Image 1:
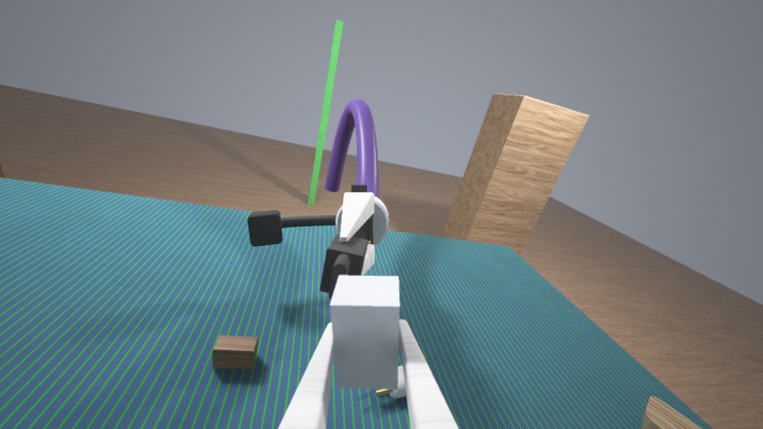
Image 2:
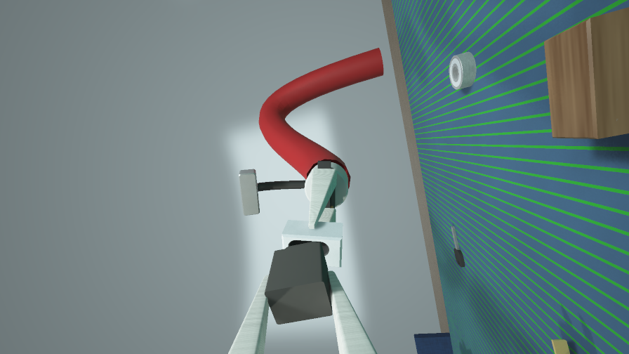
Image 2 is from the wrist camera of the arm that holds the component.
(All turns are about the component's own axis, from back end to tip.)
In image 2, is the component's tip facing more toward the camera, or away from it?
Away

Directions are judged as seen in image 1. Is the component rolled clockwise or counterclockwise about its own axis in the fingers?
Clockwise

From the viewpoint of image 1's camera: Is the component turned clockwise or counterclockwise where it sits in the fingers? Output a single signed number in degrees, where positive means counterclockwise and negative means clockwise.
-12
